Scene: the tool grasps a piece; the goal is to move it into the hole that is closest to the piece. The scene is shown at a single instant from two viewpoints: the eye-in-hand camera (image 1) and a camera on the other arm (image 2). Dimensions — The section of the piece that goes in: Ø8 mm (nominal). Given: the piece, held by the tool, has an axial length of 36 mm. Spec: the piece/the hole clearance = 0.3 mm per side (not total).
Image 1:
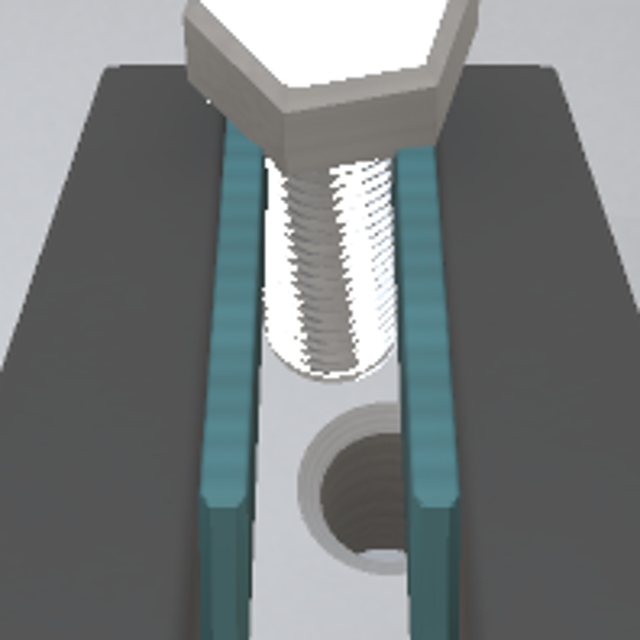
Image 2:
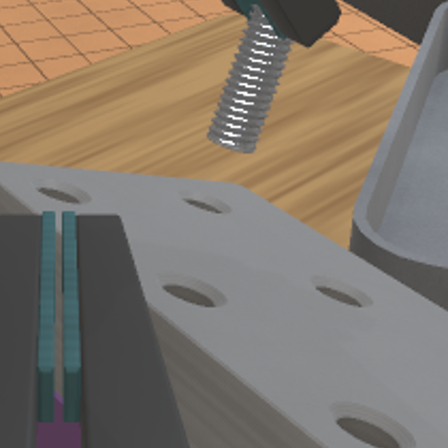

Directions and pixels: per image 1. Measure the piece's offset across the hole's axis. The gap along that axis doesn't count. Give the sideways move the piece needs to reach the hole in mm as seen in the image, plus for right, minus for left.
+4 mm

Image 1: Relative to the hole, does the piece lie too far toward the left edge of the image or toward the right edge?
It lies too far toward the left edge.
